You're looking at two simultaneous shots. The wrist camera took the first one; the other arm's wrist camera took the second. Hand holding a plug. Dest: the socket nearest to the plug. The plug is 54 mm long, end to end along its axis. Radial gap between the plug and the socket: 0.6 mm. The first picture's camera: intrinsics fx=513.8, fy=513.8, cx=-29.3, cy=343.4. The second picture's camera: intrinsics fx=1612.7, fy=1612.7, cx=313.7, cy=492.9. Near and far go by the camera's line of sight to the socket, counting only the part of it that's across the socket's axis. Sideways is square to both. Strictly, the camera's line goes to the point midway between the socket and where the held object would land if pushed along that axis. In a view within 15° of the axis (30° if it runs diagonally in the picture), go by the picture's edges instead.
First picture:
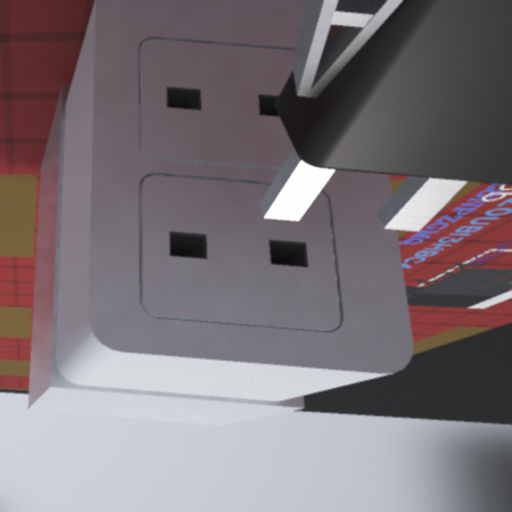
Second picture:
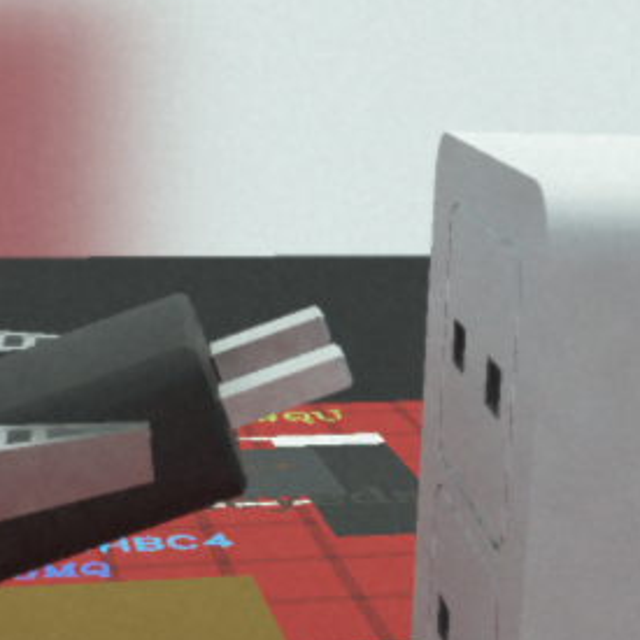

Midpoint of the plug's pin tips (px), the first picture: [336, 219]
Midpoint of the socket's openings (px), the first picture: [238, 249]
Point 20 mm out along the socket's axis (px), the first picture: [296, 201]
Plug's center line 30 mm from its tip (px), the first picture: [468, 53]
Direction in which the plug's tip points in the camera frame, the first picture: [-0.04, 0.58, 0.81]
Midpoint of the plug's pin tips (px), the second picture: [334, 342]
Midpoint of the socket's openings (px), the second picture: [474, 365]
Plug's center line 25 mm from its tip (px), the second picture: [149, 409]
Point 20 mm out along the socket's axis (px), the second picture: [311, 364]
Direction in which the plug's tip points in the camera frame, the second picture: [0.94, -0.34, -0.01]
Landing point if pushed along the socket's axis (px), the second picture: [460, 343]
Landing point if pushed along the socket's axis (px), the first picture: [283, 255]
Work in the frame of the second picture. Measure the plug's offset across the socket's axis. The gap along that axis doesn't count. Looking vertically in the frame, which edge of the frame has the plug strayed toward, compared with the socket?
The top edge
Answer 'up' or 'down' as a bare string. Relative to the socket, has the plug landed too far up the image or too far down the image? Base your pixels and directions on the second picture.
up
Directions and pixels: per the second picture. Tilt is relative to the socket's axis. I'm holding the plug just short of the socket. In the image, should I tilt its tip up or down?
Down
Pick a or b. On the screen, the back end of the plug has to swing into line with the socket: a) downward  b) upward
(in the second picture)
b
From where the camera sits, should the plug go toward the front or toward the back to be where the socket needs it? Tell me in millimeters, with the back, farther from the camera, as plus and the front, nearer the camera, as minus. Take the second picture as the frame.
-9.6 mm
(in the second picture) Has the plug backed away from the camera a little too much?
Yes
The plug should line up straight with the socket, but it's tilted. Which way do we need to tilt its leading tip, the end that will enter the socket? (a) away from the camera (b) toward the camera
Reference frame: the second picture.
a
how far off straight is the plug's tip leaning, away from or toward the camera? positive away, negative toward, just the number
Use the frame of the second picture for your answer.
-4°
